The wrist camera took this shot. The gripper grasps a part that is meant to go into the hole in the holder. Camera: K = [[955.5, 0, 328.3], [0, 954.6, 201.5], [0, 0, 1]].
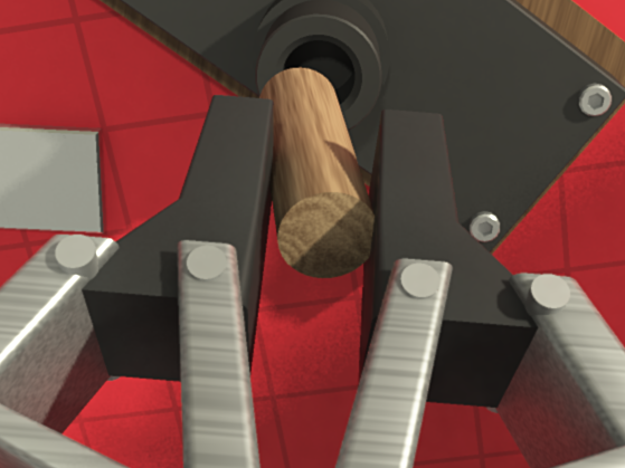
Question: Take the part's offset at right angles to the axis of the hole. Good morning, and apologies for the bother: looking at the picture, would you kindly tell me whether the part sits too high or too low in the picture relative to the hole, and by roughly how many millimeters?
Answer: Too low, by 1 mm

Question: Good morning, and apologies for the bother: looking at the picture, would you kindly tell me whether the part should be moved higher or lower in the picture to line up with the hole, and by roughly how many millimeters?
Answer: Higher, by 1 mm

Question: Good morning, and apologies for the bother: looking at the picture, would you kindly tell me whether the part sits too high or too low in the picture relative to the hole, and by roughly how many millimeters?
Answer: Too low, by 1 mm

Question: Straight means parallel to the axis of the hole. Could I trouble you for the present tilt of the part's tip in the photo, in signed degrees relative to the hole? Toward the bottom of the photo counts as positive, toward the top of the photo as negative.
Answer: -8°

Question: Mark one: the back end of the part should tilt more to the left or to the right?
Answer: left

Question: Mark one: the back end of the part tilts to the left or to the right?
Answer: right

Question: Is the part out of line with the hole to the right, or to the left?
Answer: left
